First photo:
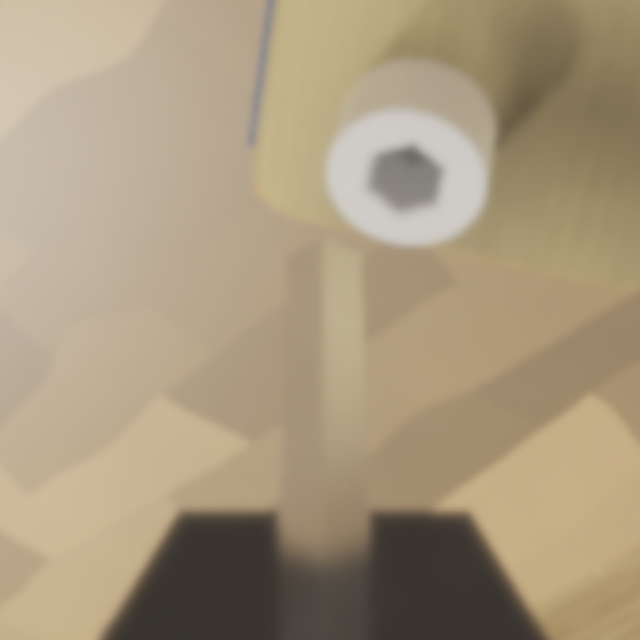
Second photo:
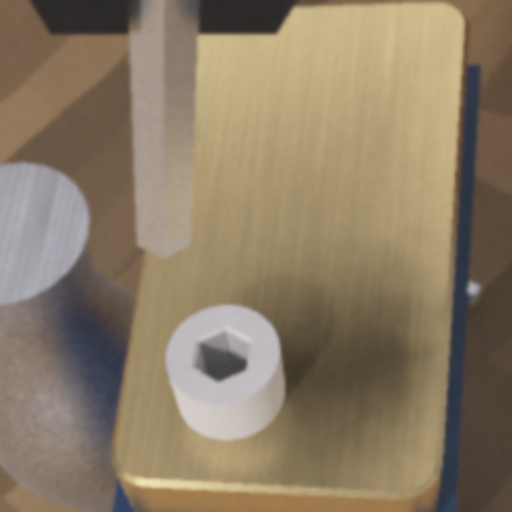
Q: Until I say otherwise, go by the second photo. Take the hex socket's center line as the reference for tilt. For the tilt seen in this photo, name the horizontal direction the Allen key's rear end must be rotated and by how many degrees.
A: Left, 9°
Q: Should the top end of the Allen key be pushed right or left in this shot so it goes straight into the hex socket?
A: Left.
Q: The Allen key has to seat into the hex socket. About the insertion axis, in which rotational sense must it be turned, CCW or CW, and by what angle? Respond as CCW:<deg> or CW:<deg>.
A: CW:8
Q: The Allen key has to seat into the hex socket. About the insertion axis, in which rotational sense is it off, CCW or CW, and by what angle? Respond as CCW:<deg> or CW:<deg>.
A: CCW:8
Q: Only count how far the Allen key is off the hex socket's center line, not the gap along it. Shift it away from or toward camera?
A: Toward
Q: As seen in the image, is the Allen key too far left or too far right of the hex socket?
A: Too far left
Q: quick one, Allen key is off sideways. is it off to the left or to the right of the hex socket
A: to the left
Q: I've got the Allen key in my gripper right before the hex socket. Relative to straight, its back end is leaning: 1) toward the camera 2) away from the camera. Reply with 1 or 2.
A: 1
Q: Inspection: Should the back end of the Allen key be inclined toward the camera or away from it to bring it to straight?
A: The back end should be inclined 4° away from the camera.
